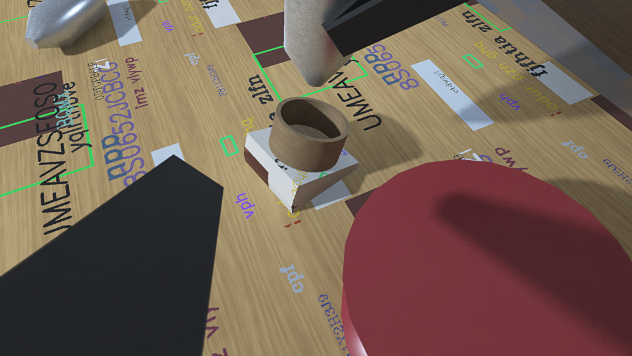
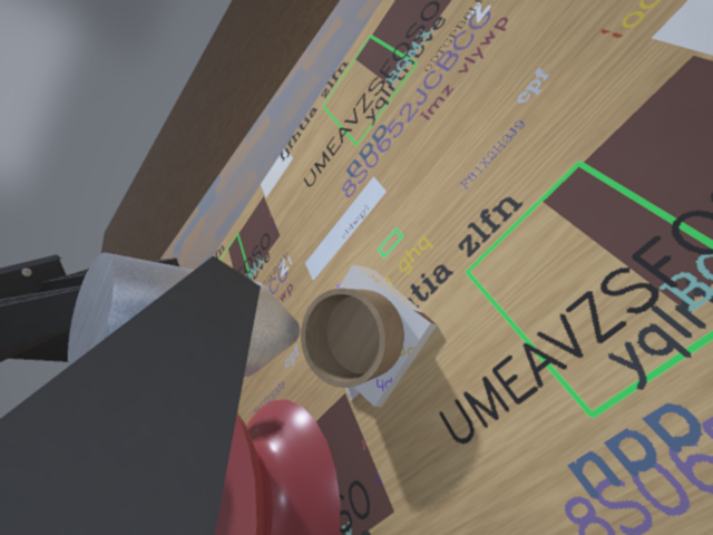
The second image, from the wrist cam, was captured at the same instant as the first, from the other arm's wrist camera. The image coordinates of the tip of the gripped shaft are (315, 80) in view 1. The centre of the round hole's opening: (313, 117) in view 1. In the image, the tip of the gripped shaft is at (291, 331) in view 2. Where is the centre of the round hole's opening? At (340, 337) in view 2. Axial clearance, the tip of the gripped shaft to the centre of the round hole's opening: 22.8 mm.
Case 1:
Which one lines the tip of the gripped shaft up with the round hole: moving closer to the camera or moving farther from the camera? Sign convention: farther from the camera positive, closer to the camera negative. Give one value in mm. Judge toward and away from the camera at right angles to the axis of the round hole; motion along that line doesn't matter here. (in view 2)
-5.7

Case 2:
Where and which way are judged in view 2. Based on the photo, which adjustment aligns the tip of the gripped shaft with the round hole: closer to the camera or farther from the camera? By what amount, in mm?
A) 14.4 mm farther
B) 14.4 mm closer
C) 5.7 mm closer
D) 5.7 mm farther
C

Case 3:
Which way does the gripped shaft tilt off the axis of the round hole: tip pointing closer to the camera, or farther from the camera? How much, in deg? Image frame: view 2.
11° closer

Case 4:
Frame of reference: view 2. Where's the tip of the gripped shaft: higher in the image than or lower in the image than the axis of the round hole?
higher

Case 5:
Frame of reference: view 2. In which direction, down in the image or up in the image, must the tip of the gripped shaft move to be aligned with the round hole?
down

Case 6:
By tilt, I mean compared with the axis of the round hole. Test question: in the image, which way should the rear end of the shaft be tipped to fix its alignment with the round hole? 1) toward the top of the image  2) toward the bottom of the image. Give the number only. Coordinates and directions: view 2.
2

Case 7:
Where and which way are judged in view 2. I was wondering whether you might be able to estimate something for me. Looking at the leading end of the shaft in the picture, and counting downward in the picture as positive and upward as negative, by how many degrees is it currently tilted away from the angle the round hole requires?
+9°
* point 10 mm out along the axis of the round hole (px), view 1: (318, 101)
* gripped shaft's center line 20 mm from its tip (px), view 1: (319, 41)
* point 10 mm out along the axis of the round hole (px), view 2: (326, 339)
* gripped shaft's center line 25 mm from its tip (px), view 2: (226, 326)
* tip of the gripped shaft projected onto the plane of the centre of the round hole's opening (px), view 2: (326, 327)
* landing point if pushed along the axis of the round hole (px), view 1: (303, 121)

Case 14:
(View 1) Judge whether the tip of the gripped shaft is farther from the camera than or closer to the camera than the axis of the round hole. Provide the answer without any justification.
closer

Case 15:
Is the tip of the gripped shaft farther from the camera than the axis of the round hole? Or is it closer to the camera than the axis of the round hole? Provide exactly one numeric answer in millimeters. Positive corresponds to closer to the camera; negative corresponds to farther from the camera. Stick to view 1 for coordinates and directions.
6.0
